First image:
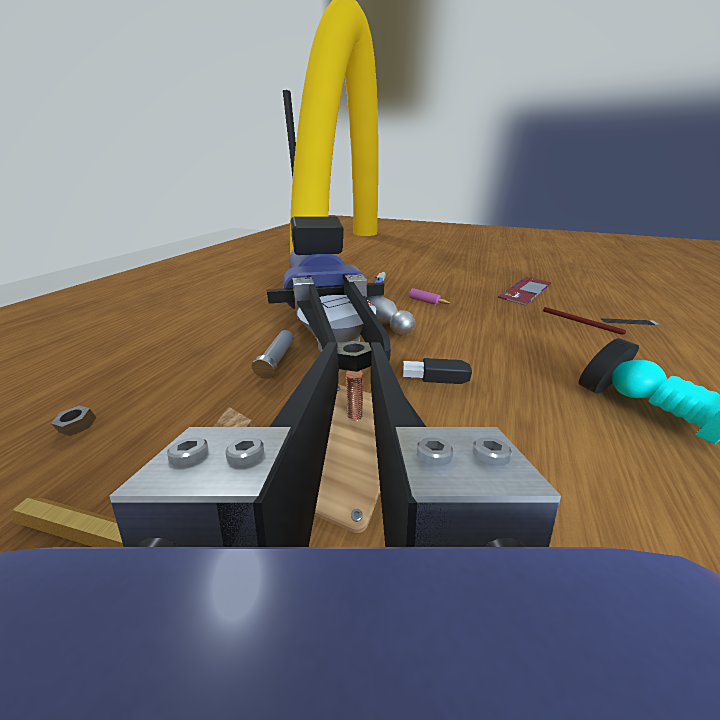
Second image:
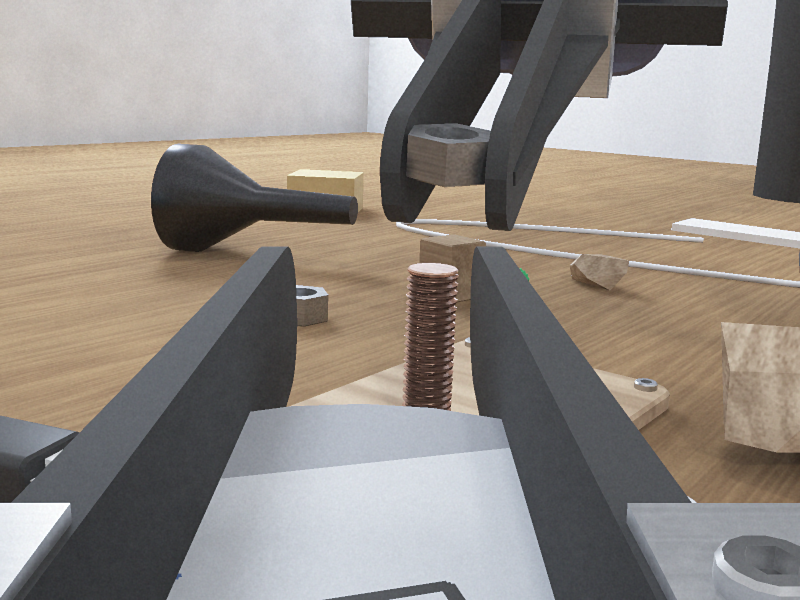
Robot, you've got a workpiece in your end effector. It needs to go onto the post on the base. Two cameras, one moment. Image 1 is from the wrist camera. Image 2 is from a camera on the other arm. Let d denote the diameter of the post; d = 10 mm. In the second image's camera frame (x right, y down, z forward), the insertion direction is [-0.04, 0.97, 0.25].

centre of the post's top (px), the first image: (354, 373)
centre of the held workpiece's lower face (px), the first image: (354, 363)
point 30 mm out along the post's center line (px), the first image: (353, 326)
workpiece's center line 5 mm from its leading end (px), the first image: (354, 354)
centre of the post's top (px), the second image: (433, 268)
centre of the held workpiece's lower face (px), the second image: (448, 175)
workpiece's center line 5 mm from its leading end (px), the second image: (450, 150)
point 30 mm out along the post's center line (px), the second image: (440, 105)
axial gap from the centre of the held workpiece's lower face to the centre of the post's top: 16.2 mm
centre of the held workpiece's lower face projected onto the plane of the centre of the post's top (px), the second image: (444, 255)
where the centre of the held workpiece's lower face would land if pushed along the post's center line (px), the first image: (355, 388)
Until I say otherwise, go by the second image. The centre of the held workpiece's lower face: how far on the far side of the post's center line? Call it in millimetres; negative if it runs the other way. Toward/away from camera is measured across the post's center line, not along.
13.0
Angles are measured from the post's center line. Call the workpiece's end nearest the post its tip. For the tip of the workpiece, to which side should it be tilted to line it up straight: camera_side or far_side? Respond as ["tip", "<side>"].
["tip", "camera_side"]
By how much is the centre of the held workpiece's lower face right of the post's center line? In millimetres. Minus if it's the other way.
2.2
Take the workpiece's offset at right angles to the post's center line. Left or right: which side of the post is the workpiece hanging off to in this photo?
right
